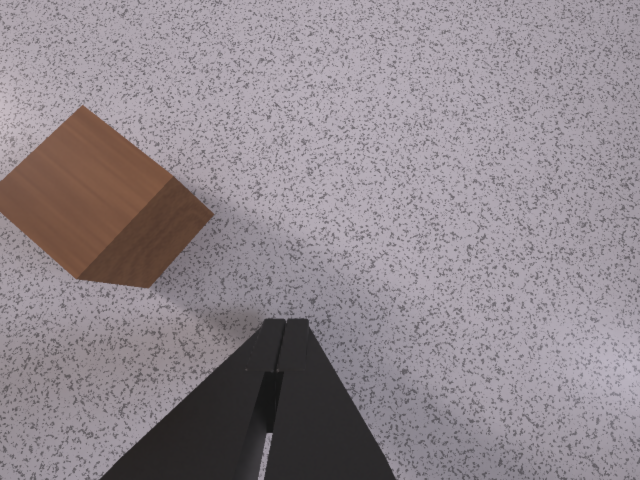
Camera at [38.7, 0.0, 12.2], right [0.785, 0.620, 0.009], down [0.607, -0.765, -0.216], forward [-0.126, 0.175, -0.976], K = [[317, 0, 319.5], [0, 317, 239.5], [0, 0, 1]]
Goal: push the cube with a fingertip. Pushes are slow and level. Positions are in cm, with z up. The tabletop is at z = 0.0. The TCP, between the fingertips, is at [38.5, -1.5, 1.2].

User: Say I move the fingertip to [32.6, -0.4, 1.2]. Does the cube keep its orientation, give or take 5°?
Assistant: No

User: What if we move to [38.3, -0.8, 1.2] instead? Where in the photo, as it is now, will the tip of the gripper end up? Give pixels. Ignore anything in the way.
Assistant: [294, 322]

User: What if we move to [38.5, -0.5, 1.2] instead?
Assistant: [305, 318]
